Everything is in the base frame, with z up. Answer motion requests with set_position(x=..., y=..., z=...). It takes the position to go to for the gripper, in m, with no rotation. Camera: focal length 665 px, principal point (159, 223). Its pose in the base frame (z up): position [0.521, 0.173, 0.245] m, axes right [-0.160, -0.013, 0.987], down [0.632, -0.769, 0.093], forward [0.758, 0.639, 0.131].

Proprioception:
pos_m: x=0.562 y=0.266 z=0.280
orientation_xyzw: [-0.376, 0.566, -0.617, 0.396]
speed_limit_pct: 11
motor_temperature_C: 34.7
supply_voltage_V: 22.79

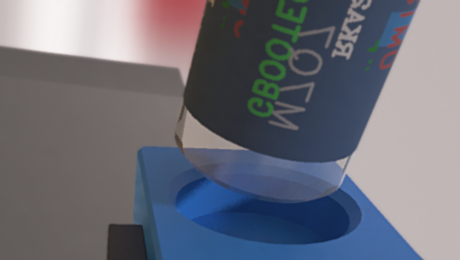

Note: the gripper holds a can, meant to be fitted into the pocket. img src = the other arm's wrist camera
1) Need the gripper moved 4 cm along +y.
set_position(x=0.562, y=0.306, z=0.280)
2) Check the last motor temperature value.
34.7 C
